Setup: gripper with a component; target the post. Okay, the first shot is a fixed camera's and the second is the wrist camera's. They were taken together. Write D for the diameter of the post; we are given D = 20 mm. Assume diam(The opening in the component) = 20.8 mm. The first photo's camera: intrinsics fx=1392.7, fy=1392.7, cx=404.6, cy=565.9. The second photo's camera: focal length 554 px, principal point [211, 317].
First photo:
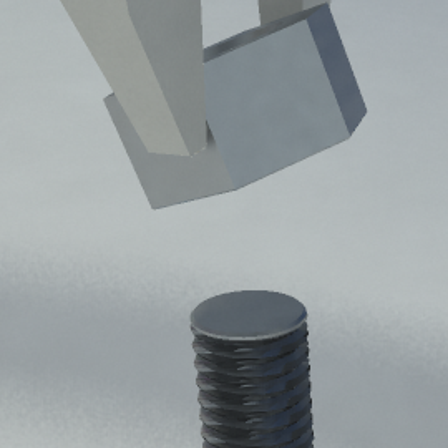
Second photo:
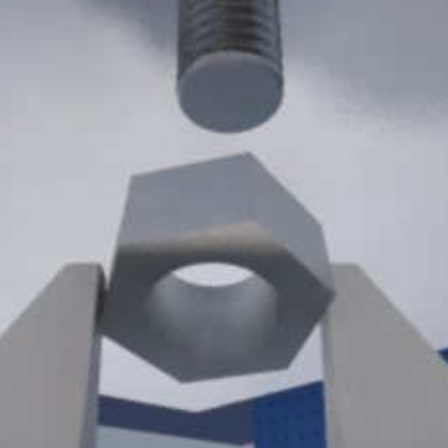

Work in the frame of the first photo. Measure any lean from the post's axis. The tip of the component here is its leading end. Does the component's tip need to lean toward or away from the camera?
It needs to lean away from the camera.

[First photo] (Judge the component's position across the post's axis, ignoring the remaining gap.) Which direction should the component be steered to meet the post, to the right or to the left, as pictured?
It should be steered to the left.

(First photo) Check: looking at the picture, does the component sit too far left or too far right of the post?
Too far right

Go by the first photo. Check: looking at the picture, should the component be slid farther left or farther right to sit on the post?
Farther left

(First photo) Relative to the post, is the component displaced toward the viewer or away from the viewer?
Toward the viewer

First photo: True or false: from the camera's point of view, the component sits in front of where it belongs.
True

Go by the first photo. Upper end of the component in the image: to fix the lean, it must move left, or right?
right

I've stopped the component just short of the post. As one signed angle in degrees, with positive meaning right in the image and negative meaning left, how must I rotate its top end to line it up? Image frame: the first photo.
19°
